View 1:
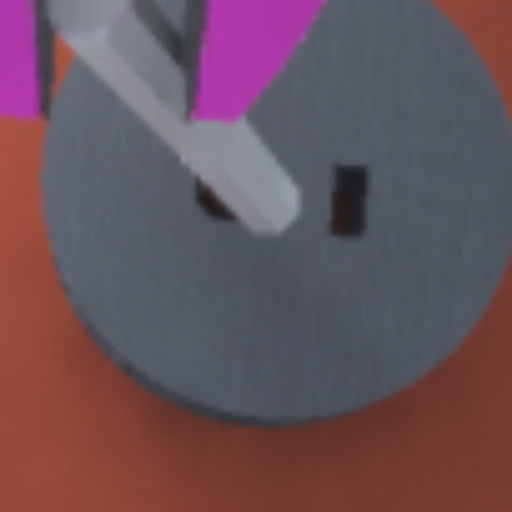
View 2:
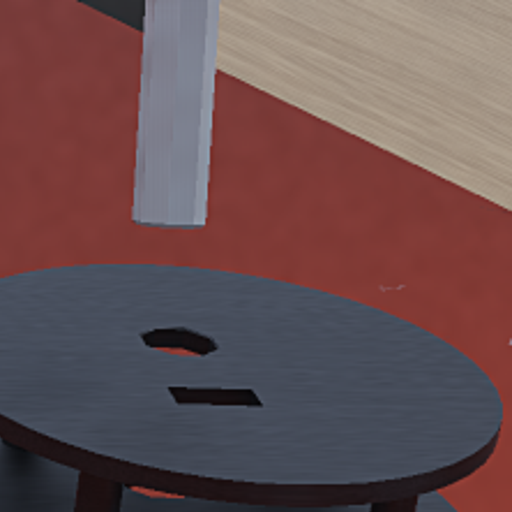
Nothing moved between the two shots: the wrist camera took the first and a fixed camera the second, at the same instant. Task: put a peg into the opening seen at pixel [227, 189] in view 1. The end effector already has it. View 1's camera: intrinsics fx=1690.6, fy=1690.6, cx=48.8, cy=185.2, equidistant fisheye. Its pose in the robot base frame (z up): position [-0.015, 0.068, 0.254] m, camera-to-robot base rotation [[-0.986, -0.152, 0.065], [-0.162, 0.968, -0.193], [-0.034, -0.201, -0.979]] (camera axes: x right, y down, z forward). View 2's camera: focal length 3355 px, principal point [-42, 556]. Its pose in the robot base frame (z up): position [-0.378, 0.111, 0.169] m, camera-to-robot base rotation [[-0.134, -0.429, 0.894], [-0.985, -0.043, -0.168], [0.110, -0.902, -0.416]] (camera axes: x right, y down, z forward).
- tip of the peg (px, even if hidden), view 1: [268, 203]
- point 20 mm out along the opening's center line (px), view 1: [238, 156]
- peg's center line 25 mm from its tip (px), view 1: [227, 156]
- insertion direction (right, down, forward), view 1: [0.03, 0.20, 0.98]
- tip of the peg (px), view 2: [168, 226]
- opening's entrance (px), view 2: [179, 340]
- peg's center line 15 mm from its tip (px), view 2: [177, 91]
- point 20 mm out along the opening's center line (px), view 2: [203, 175]
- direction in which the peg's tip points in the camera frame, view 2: [-0.05, 0.99, 0.16]
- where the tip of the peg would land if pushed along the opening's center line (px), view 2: [150, 354]
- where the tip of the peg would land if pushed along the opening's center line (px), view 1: [257, 225]
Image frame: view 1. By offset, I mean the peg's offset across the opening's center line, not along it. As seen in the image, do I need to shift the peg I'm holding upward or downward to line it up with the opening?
upward
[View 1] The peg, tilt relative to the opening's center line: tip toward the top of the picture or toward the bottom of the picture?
down
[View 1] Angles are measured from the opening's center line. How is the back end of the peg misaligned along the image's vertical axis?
Tilted up
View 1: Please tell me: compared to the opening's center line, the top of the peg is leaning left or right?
left
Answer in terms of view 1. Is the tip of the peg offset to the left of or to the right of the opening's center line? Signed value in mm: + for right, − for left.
3.9
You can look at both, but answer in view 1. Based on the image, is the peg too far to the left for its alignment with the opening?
No
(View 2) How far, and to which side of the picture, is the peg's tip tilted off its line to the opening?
5° to the right
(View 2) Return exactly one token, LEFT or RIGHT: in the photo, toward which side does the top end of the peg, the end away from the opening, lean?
LEFT
